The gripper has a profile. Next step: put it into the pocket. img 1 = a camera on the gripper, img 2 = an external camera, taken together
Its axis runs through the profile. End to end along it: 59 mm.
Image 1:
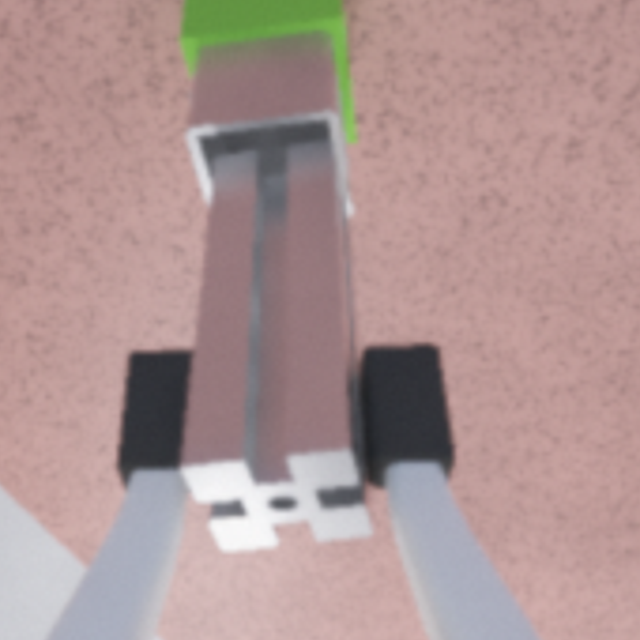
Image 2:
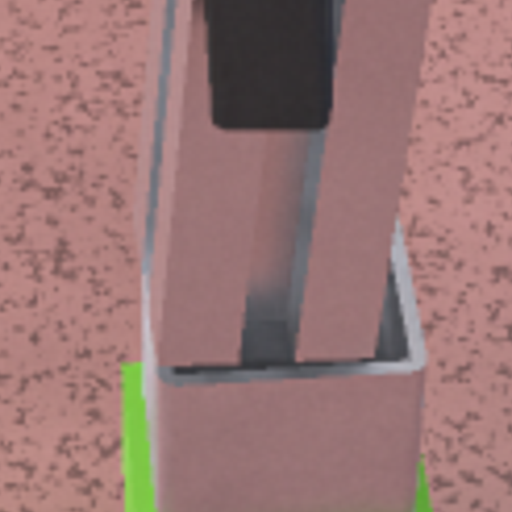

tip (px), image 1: (285, 194)
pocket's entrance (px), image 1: (273, 176)
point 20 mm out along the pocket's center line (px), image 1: (272, 264)
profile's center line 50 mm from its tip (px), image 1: (282, 439)
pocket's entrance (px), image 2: (281, 287)
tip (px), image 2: (251, 289)
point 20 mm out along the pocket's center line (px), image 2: (286, 124)
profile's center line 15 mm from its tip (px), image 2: (266, 166)
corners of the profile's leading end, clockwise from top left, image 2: (132, 222), (339, 217), (374, 358), (156, 366)
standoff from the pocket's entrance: 2 mm
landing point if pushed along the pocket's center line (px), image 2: (251, 301)
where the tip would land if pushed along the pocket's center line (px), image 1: (285, 187)
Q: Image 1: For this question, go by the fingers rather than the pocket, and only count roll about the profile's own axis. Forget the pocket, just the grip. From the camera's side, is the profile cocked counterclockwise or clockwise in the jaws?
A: counterclockwise
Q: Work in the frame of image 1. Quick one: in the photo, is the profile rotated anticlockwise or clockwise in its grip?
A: It's rotated anticlockwise in its grip.
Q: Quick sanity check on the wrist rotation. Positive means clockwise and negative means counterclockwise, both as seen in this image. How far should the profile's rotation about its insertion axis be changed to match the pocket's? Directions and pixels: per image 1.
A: 3°
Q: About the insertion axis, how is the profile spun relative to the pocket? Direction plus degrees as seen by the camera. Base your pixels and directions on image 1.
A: CCW 3°
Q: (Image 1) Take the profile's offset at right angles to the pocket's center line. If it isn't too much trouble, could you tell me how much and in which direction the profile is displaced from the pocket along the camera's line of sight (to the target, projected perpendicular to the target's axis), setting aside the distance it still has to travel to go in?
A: 3 mm away from the camera
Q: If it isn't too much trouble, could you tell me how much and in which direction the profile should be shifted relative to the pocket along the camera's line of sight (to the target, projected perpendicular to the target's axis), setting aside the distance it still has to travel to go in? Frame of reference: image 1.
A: 3 mm toward the camera
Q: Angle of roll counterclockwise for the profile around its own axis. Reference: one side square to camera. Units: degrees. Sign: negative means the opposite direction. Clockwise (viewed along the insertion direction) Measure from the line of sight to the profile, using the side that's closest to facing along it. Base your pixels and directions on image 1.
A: 12
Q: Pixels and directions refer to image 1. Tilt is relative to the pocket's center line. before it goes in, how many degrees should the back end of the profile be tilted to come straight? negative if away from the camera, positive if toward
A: -4°
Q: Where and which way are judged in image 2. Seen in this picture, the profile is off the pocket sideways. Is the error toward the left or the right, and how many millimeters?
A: Toward the left, 3 mm
